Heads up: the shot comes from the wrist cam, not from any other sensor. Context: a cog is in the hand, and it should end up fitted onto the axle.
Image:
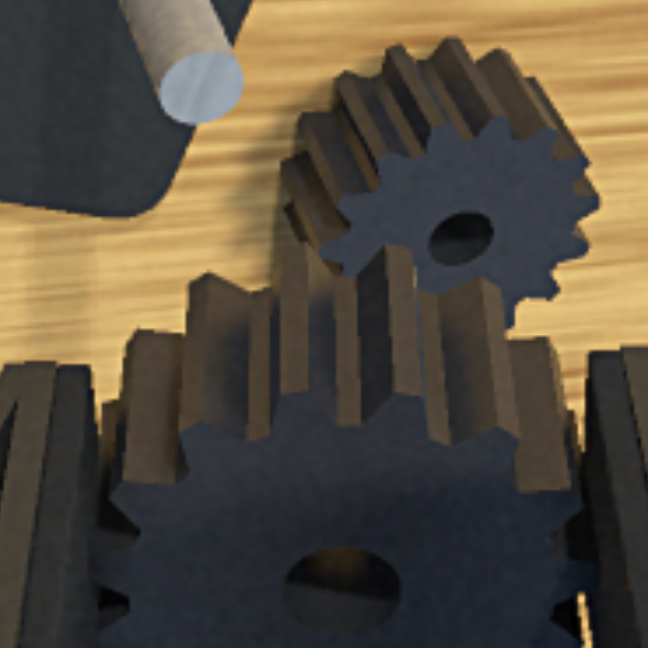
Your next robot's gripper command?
Swing the cog's tail end 14° to the right and 10° away from the viewer, pivoting on its leading end. Move the cog 1 mm to the right. Then push it straight on.
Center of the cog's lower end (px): (337, 435)
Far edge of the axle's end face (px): (215, 119)
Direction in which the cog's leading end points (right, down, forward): [0.00, -0.55, 0.84]
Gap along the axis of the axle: 41 mm
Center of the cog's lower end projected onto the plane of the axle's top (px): (191, 96)
